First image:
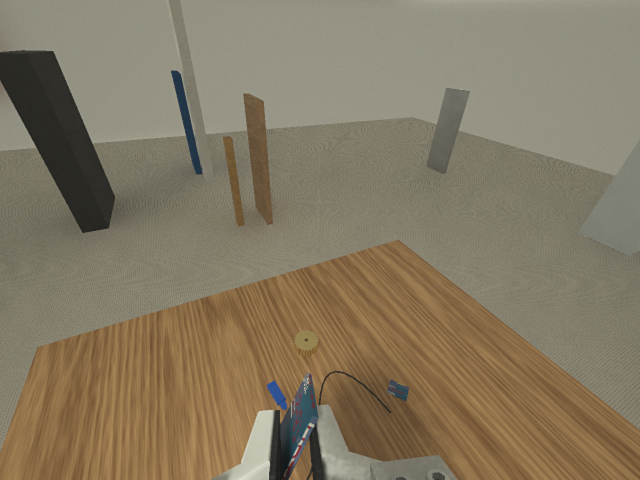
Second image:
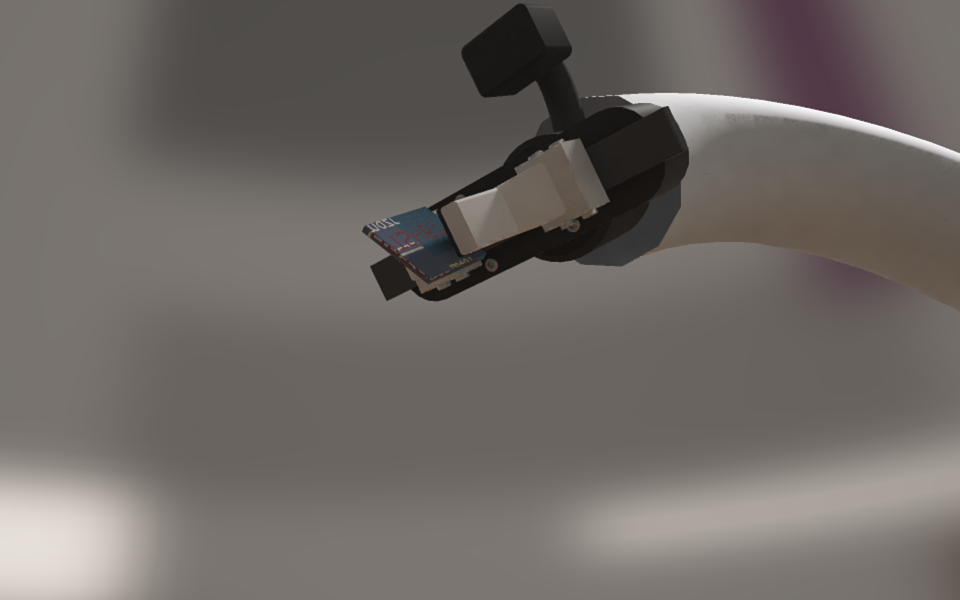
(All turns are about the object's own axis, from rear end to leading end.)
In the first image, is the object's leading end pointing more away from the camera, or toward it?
Away
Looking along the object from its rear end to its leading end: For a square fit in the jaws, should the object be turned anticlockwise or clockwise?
Anticlockwise
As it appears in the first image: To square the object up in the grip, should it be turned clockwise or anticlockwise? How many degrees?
30° anticlockwise
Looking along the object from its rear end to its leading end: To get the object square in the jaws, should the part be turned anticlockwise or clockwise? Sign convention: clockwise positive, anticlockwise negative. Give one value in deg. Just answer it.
-30
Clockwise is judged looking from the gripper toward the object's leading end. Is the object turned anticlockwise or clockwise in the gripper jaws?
Clockwise
